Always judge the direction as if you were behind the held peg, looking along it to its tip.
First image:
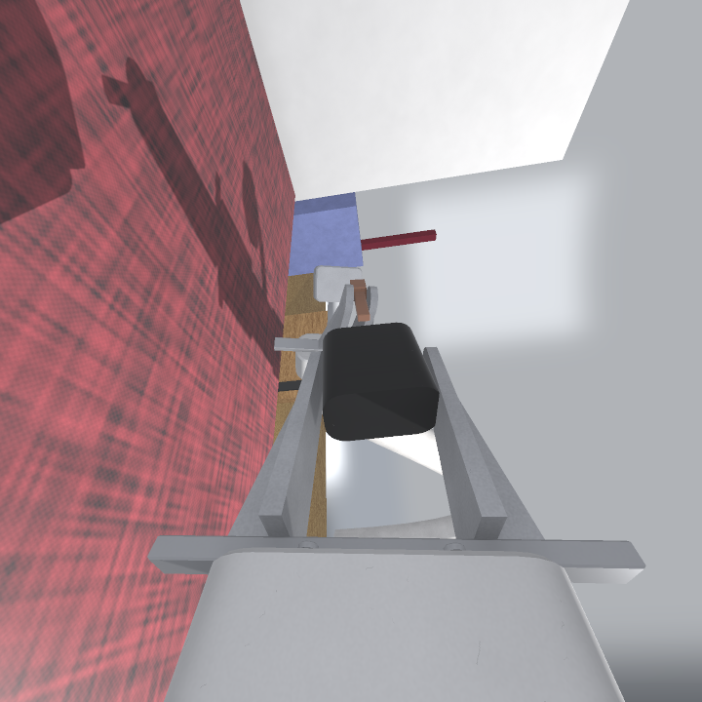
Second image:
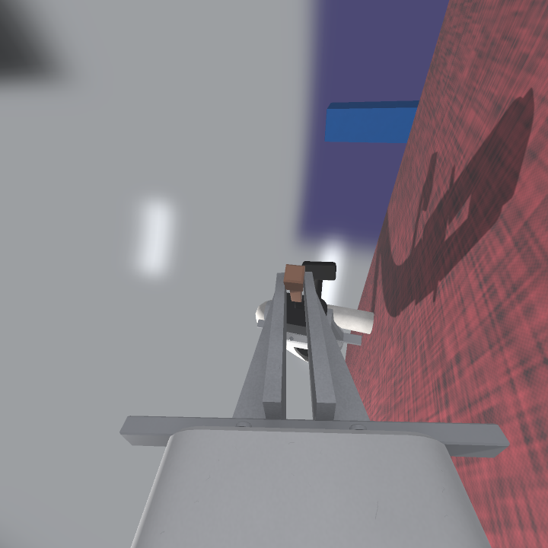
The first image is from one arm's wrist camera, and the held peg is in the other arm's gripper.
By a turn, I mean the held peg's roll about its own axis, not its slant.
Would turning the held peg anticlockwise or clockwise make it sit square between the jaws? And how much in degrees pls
9.1 degrees anticlockwise
